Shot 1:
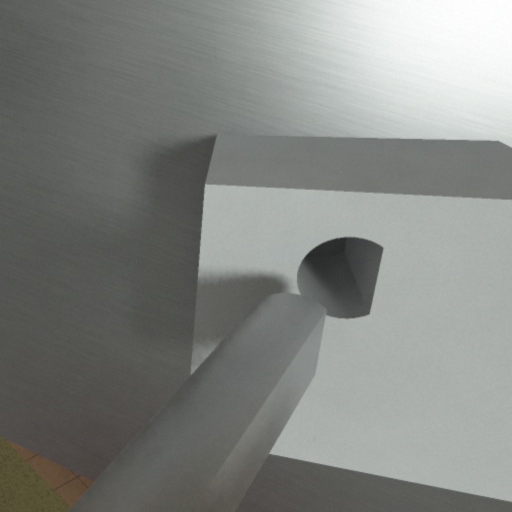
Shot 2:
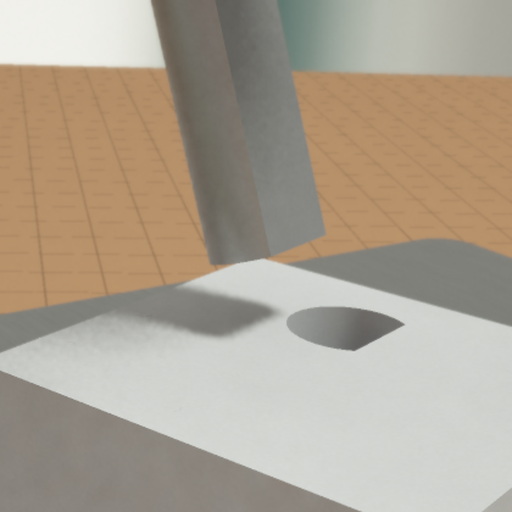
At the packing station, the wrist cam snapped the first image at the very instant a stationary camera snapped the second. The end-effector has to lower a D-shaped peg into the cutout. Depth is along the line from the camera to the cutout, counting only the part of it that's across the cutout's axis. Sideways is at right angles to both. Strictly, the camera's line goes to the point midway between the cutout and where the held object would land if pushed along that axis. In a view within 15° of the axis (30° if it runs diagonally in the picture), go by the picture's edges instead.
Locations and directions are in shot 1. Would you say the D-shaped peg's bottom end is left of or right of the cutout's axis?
left

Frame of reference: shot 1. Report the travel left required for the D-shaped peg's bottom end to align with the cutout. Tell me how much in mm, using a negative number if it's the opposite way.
-14.7

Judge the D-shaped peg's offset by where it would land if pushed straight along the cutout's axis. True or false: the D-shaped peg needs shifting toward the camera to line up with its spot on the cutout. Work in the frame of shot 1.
True

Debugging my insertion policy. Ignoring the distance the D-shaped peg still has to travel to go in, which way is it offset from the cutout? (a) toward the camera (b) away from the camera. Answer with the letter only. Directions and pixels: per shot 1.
b

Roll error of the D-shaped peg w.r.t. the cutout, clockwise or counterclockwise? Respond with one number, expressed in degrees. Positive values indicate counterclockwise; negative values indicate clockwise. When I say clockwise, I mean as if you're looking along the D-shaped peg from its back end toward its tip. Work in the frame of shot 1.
0
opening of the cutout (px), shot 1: (346, 278)
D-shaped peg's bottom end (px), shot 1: (293, 334)
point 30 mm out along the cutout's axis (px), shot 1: (369, 339)
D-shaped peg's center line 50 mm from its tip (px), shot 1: (207, 453)
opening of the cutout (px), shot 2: (348, 327)
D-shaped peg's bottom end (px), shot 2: (270, 249)
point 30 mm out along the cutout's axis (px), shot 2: (367, 168)
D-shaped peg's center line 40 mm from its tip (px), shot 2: (221, 27)
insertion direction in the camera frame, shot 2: [-0.04, 0.93, 0.38]
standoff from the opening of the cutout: 14.3 mm
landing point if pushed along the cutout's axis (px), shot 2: (263, 324)
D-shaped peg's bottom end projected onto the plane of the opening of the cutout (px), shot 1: (289, 307)

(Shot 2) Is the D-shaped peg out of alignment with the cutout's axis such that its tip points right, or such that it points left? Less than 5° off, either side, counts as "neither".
right

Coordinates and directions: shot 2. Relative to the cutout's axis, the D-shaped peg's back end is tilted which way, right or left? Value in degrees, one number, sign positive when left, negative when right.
+18
